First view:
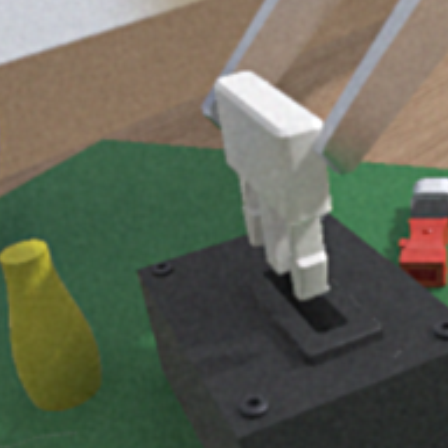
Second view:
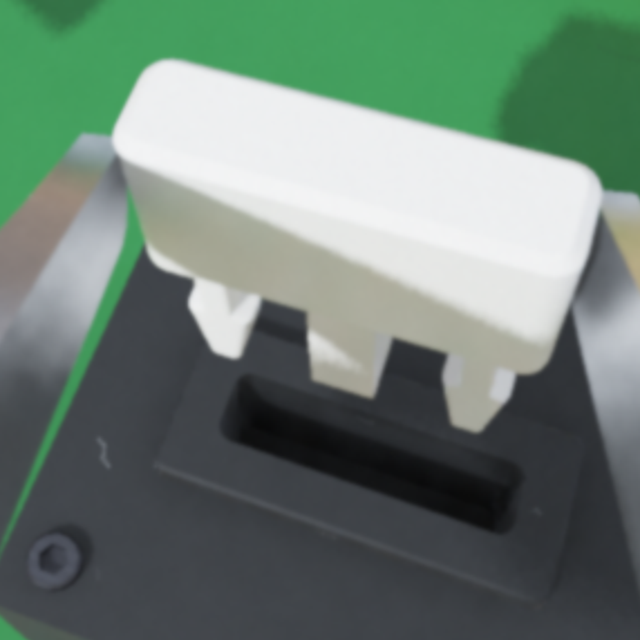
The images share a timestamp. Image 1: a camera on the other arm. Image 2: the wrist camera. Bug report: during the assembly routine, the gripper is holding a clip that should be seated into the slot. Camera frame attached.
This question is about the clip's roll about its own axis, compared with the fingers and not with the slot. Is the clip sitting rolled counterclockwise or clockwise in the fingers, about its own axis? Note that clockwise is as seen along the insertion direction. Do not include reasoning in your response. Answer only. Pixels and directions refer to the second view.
clockwise
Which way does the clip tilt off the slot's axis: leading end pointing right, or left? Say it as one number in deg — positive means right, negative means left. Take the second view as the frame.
3
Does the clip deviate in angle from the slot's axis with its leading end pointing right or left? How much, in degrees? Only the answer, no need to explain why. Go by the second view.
3 deg right
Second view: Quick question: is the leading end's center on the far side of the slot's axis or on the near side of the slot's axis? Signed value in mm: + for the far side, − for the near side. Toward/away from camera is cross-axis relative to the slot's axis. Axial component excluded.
4.5
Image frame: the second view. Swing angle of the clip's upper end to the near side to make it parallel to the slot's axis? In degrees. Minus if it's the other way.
1
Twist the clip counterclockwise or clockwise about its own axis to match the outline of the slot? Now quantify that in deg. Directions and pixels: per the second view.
0 deg
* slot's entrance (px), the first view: (303, 296)
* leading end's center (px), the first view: (286, 264)
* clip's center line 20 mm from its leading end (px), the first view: (274, 179)
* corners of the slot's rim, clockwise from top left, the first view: (261, 272), (289, 262), (351, 323), (318, 335)
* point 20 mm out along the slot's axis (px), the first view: (291, 215)
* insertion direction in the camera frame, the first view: [0.13, 0.88, 0.45]
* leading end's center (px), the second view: (352, 362)
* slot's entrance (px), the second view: (370, 451)
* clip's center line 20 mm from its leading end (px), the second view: (351, 266)
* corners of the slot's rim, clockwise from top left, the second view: (240, 369), (528, 467), (510, 539), (214, 435)
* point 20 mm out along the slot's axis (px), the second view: (387, 382)
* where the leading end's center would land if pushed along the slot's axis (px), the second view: (345, 402)
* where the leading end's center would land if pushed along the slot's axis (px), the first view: (293, 310)
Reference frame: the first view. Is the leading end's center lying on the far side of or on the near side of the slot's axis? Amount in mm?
5.1 mm to the near side
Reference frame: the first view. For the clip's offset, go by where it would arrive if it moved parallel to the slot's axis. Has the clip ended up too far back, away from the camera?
No
